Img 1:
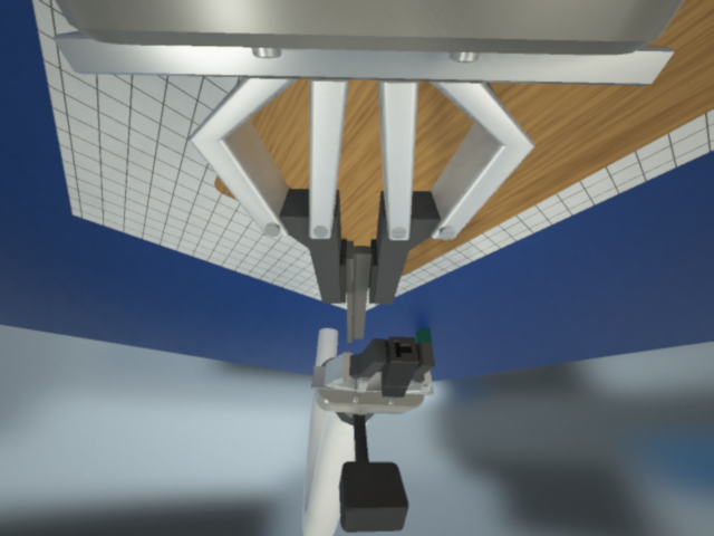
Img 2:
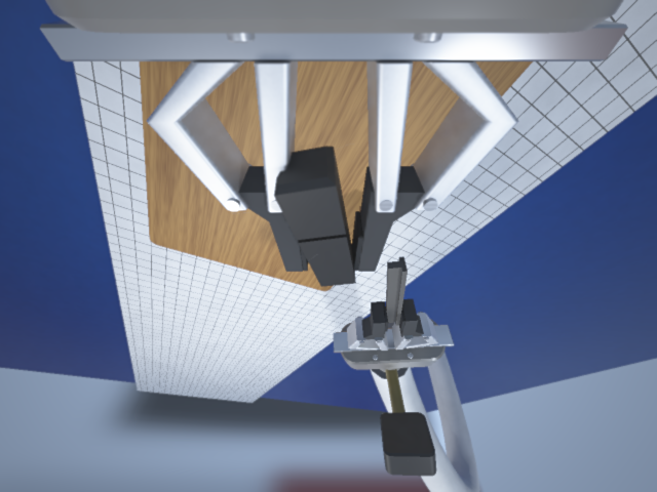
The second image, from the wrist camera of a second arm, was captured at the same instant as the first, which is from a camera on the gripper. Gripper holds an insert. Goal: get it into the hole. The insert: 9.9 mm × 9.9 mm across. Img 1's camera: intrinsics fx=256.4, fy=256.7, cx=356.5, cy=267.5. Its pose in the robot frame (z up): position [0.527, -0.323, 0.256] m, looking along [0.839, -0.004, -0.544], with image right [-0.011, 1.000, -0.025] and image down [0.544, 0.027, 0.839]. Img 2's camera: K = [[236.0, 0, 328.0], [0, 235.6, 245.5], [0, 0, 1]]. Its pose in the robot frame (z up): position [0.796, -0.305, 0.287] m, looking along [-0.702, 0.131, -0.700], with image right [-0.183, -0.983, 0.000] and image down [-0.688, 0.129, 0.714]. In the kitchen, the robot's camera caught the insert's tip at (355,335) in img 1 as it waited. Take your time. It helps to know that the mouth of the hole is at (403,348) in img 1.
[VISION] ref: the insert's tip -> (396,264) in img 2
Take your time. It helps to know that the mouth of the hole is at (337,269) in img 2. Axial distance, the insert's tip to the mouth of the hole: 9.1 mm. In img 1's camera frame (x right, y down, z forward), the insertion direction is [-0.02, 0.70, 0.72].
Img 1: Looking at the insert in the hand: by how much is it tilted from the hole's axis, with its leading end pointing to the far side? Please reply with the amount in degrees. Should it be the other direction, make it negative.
6

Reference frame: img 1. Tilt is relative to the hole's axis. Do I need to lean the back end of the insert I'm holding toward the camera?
No.

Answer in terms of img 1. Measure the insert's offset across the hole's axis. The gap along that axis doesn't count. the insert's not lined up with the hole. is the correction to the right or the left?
to the right

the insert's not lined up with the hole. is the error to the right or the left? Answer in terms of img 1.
to the left

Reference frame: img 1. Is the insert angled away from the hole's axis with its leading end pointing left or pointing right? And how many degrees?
2° left

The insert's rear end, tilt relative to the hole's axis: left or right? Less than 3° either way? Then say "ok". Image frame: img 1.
ok
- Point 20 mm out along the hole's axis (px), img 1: (408,333)
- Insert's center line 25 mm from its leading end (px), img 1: (356,317)
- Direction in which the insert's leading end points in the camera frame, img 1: [-0.02, 0.62, 0.78]
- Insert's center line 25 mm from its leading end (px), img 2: (394,286)
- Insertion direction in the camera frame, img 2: [-0.18, -0.54, -0.82]
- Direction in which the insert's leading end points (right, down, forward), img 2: [-0.17, -0.62, -0.77]
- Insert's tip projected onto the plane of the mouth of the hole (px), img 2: (397,256)
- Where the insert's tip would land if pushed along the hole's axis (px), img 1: (355,342)
